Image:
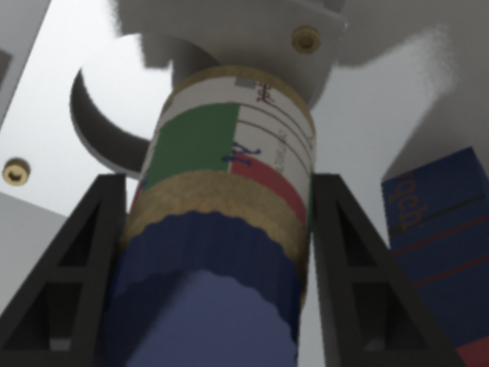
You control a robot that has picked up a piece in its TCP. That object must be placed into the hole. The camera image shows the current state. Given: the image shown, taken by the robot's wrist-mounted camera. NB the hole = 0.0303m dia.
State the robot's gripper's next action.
Swing the piece's back end 4° right, pivoting on its leading end. Move the piece 15.2 mm left and 1.1 mm closer to the camera. Then guide it straight in.
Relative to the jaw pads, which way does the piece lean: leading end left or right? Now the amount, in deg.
6° right
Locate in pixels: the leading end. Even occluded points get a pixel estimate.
(237, 130)
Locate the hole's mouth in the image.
(153, 109)
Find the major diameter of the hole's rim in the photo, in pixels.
170
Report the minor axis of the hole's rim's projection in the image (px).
148
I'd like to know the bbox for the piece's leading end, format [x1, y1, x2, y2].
[170, 69, 305, 187]
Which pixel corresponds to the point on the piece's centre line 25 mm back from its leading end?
(220, 220)
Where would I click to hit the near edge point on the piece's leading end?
(246, 71)
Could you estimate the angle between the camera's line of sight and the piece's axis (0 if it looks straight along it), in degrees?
33
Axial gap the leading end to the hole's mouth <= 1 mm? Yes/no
yes
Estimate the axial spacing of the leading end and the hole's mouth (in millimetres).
0.9
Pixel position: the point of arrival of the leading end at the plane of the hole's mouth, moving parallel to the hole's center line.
(237, 127)
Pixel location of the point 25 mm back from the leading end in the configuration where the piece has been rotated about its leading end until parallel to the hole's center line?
(231, 220)
